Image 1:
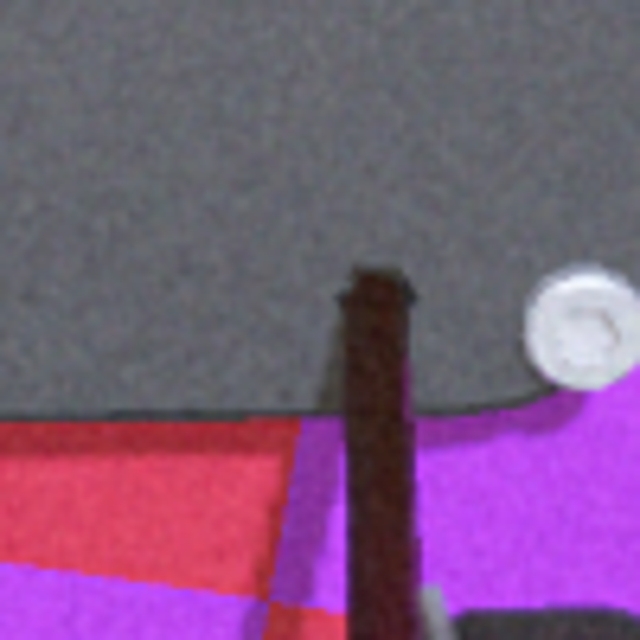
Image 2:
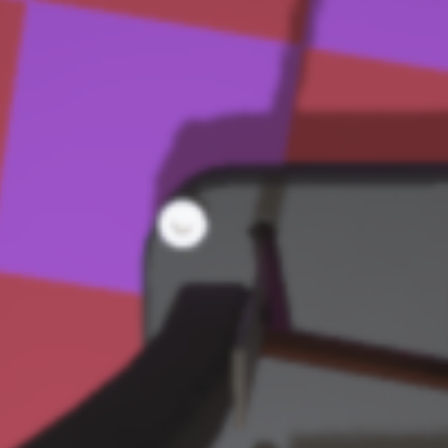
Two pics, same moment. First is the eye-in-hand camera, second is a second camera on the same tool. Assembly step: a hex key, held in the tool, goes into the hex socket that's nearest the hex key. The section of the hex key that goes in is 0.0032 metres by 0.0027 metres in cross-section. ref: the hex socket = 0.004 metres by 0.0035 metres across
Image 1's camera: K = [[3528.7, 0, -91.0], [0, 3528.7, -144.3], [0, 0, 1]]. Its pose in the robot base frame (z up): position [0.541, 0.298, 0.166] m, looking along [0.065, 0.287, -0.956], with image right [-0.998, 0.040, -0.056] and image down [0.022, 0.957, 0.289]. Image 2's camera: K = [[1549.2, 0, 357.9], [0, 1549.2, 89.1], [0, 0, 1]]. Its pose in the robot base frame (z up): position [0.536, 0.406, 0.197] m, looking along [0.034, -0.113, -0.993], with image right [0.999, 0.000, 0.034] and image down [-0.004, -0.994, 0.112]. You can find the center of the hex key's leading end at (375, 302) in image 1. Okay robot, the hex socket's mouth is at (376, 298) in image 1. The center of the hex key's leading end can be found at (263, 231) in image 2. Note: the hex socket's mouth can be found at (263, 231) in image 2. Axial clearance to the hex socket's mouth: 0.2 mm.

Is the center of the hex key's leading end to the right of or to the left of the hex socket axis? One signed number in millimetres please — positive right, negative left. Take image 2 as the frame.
0
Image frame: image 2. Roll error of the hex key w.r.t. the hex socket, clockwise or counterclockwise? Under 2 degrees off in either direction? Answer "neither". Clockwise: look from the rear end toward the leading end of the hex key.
clockwise
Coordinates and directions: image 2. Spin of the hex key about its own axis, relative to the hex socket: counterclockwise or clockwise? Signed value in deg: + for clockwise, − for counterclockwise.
12
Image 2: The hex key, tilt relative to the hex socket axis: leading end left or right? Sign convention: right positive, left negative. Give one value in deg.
-3
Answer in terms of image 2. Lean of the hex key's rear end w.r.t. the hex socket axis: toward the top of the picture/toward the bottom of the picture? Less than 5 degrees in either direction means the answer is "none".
none
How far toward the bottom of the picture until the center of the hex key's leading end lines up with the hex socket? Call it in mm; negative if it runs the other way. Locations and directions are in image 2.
0
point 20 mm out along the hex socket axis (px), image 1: (410, 492)
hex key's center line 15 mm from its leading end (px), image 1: (379, 443)
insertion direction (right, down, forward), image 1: [0.06, -0.29, 0.96]
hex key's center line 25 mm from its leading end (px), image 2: (270, 279)
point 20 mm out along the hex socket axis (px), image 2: (258, 268)
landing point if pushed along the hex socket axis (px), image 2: (263, 231)
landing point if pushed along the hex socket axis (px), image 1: (374, 300)
